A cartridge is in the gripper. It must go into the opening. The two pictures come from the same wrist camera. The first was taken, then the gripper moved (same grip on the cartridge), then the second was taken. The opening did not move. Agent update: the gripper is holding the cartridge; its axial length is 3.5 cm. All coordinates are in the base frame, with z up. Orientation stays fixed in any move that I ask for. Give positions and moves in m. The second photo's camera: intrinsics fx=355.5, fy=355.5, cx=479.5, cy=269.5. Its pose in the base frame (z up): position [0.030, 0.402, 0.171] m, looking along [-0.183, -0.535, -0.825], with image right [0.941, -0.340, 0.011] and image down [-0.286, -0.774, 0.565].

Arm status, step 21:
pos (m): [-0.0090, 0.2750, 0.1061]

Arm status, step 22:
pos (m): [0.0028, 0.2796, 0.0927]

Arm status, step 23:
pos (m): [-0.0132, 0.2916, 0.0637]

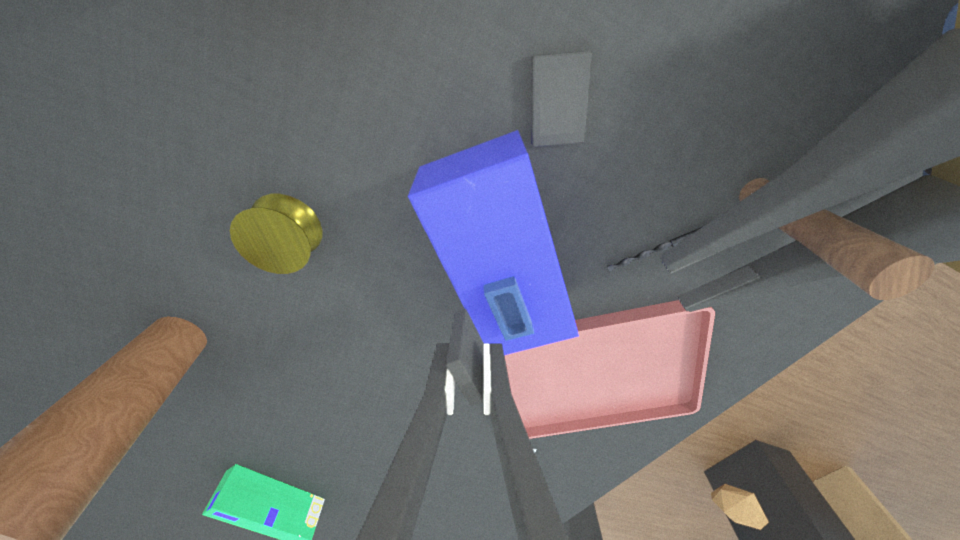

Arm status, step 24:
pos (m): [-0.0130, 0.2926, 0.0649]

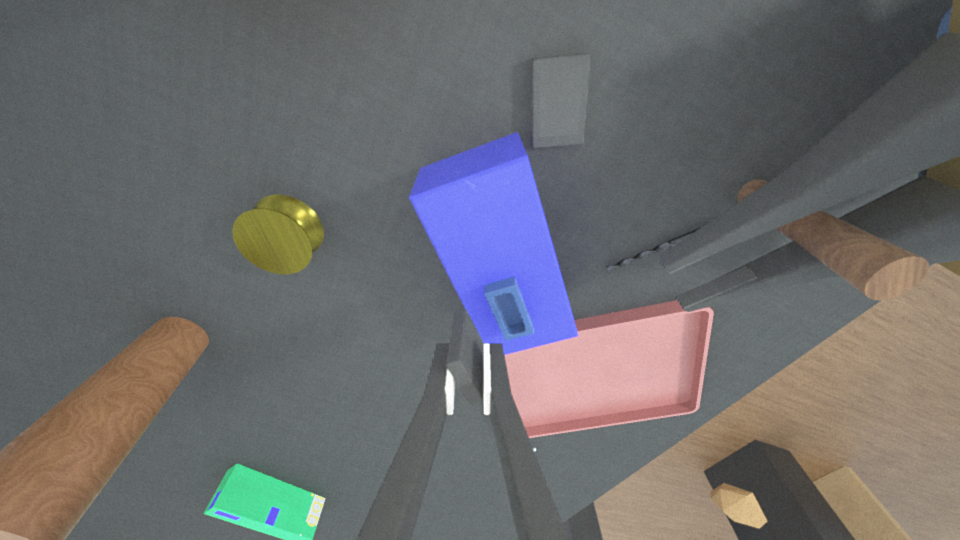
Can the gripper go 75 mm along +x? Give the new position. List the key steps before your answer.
Now at [-0.0130, 0.2926, 0.0649]
Move by [0.0750, 0.0000, 0.0000]
x: -0.0130 + 0.0750 = 0.0620
y: 0.2926 + 0.0000 = 0.2926
z: 0.0649 + 0.0000 = 0.0649
Final answer: [0.0620, 0.2926, 0.0649]
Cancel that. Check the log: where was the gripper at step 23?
[-0.0132, 0.2916, 0.0637]
